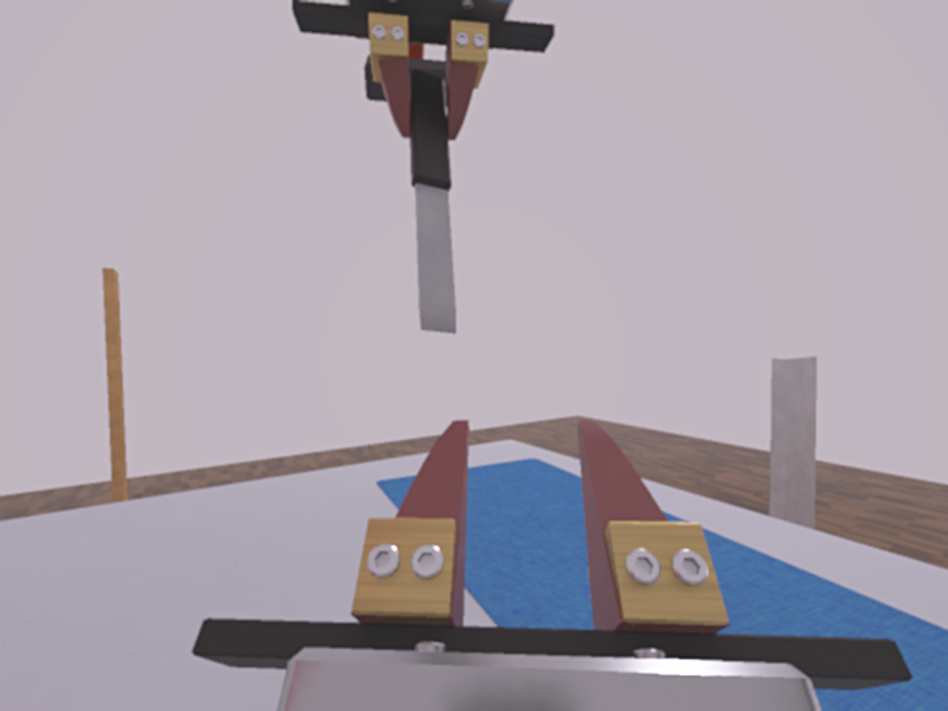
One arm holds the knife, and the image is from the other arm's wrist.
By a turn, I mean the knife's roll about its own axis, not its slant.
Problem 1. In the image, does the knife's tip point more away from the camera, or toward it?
toward
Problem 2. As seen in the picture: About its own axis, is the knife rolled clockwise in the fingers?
yes
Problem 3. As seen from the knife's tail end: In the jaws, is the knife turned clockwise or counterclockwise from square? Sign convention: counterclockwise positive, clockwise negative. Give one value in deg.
16
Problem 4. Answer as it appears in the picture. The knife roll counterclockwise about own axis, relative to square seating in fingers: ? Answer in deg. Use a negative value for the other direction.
-16
